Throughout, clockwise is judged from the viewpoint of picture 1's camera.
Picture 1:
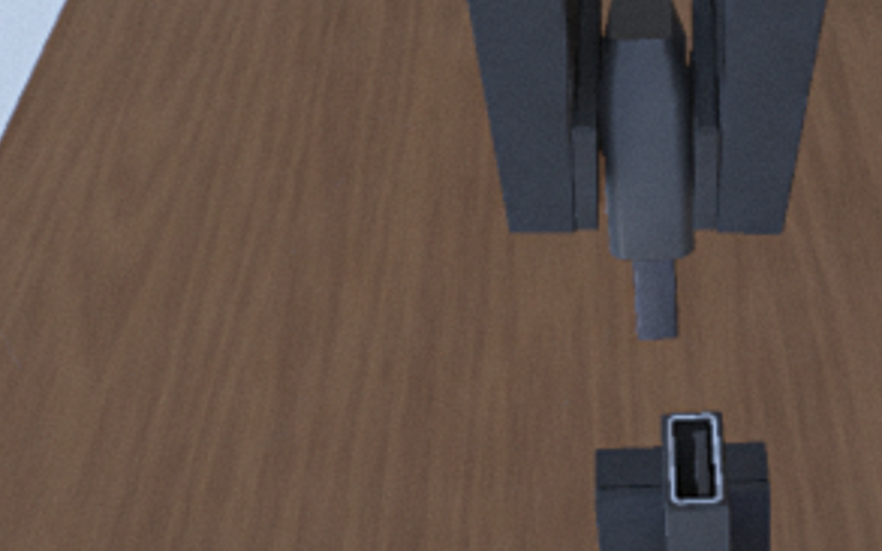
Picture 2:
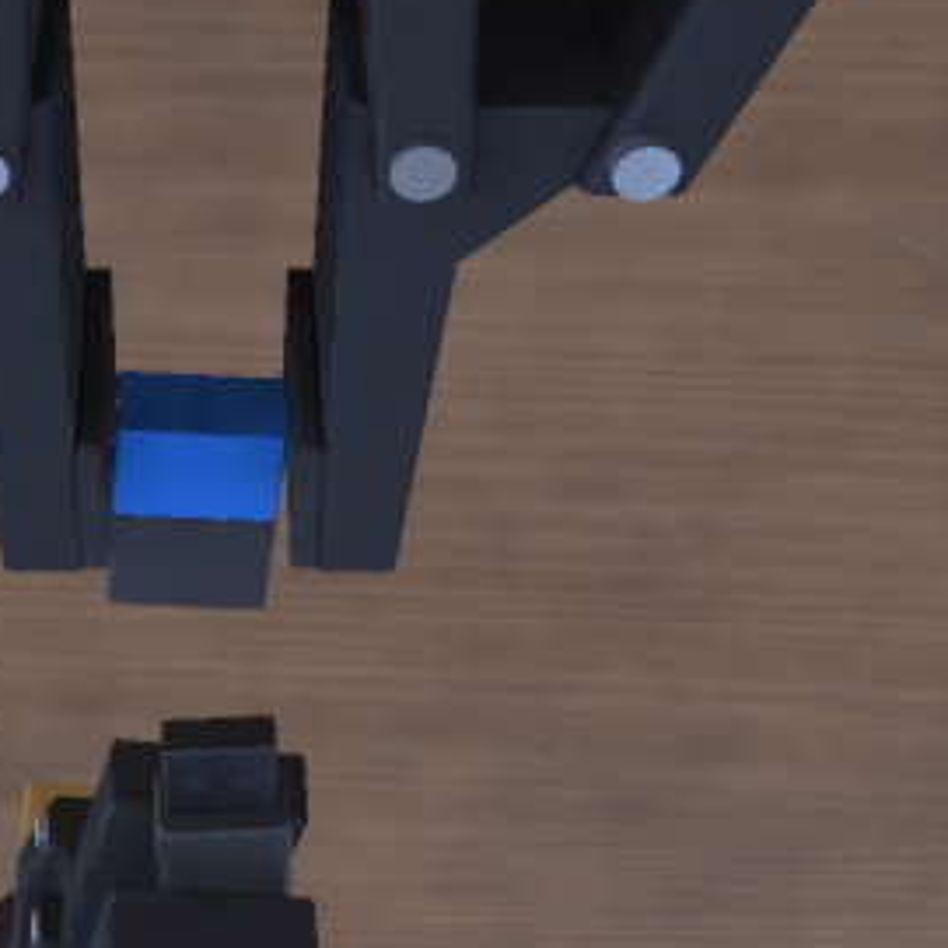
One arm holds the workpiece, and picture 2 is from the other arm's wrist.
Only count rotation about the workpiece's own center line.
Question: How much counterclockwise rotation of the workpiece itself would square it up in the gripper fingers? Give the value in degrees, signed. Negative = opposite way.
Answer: 0
